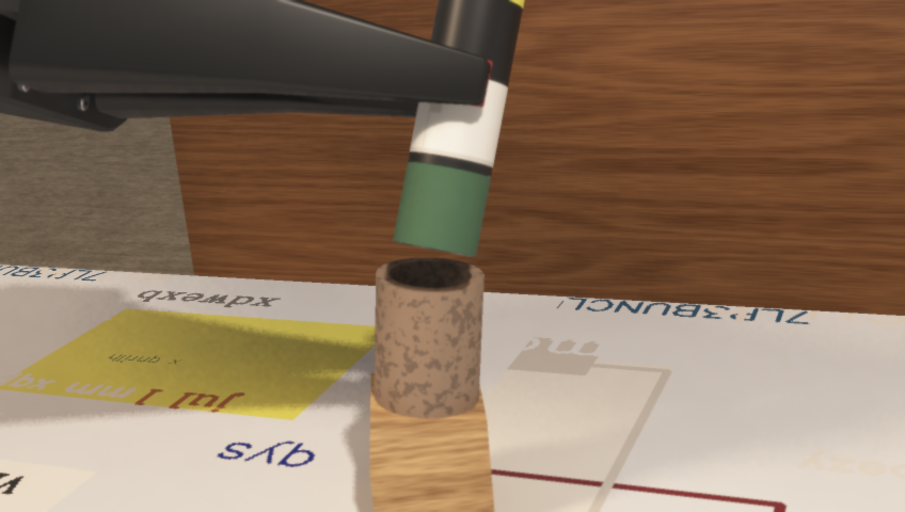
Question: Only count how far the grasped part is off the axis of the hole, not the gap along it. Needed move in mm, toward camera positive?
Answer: -12.8 mm

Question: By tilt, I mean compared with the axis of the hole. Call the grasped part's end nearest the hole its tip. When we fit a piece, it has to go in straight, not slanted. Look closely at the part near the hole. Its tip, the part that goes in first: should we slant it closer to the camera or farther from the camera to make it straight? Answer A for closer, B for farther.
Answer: B

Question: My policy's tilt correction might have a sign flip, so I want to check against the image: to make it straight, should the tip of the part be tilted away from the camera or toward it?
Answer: The tip should be tilted away from the camera.

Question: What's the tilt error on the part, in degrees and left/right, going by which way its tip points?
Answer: 9° left

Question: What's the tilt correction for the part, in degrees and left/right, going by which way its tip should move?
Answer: 9° right

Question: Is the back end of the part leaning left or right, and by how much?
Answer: Right, 9°

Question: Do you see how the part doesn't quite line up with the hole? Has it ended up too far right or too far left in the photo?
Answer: It's ended up too far right.
